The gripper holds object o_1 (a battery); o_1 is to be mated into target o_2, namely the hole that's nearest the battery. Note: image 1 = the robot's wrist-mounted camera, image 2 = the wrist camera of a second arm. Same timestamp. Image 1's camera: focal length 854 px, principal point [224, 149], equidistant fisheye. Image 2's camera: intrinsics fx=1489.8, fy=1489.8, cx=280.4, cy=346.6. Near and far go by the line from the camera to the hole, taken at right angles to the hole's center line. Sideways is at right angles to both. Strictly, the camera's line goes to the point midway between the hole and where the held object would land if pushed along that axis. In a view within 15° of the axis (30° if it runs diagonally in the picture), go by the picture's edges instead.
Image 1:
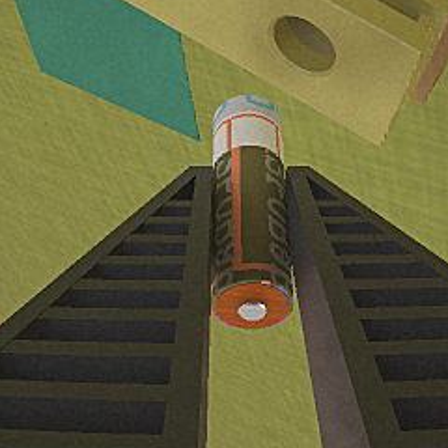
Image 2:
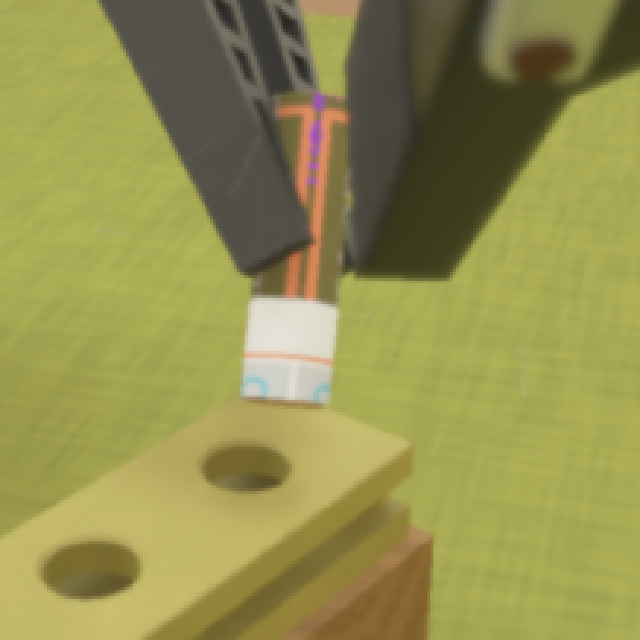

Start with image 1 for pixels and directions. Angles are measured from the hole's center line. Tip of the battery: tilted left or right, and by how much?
Left by 24°

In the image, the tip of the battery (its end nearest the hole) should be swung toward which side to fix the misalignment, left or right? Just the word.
right

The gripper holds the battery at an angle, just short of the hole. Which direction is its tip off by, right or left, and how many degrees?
Left, 24 degrees

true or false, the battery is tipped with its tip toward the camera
false

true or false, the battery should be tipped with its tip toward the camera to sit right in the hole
true

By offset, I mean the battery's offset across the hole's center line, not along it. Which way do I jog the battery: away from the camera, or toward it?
toward

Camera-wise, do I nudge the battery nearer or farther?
nearer

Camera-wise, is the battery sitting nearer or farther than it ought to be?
farther
